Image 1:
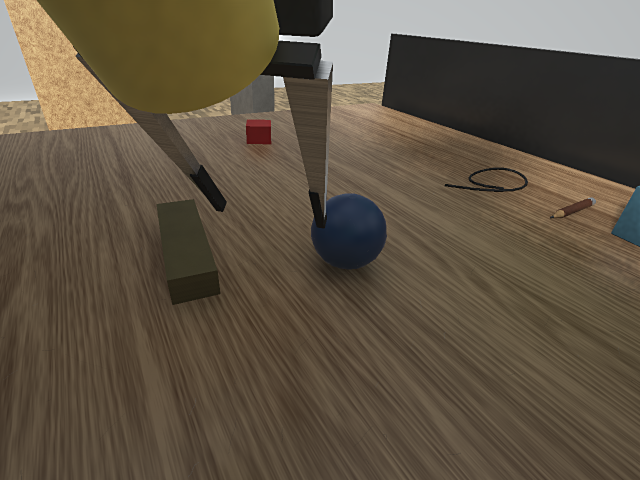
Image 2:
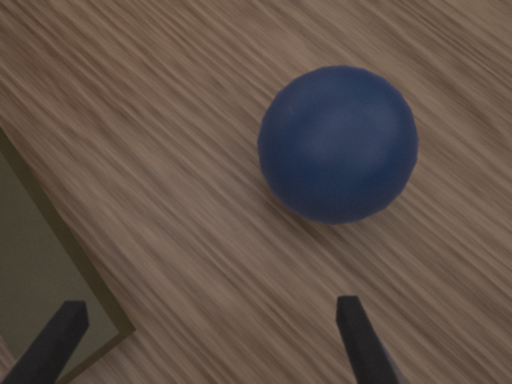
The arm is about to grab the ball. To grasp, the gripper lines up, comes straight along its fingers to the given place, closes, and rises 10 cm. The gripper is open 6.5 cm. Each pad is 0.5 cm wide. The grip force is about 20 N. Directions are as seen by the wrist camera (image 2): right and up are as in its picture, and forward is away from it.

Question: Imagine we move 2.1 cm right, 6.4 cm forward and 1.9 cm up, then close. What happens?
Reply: A finger hits the ball on the way in.

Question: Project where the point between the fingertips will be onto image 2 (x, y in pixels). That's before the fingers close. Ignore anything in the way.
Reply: (279, 220)
